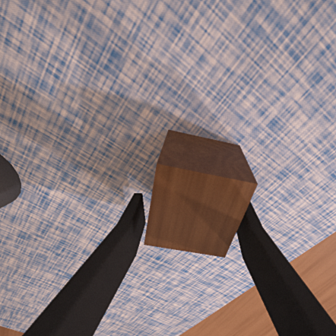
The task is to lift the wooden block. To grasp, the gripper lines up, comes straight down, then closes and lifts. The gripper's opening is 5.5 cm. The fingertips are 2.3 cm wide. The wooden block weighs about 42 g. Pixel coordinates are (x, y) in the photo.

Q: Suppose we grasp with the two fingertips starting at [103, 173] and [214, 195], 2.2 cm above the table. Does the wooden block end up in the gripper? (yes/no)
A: no
